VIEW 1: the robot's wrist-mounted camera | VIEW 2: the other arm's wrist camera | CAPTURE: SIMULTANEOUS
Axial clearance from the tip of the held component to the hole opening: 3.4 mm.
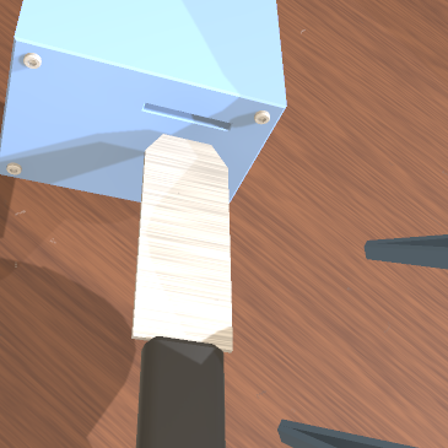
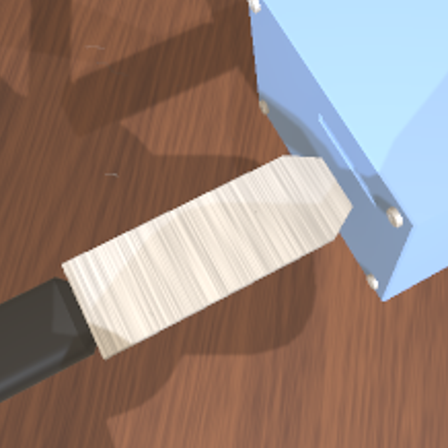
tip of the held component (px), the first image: [187, 140]
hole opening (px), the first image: [187, 117]
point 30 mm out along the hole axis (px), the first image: [186, 198]
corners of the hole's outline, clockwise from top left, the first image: [145, 103], [231, 124], [228, 130], [143, 110]
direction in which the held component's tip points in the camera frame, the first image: [-0.01, -0.81, 0.59]
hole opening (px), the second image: [347, 159]
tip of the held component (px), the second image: [337, 182]
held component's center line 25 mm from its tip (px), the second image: [245, 228]
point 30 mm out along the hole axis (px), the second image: [234, 216]
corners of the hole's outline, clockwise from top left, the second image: [320, 114], [376, 201], [375, 206], [319, 120]
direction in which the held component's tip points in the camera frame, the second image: [0.87, -0.45, 0.18]
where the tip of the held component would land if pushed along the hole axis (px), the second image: [349, 176]
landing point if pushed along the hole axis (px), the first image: [187, 131]
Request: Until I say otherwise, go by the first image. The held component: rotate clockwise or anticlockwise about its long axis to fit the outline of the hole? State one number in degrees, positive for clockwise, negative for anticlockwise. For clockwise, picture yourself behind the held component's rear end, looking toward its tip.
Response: 0
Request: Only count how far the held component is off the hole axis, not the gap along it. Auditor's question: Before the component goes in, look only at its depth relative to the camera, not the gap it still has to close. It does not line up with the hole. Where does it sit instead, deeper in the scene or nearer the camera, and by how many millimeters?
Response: Deeper in the scene, 6 mm
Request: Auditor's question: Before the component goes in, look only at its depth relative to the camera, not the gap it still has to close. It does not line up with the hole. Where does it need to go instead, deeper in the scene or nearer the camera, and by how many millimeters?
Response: Nearer the camera, 6 mm
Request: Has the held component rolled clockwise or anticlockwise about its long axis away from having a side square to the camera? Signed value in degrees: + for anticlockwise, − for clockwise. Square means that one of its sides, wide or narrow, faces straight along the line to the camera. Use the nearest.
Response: -16
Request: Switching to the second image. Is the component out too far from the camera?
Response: Yes
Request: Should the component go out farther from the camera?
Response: No
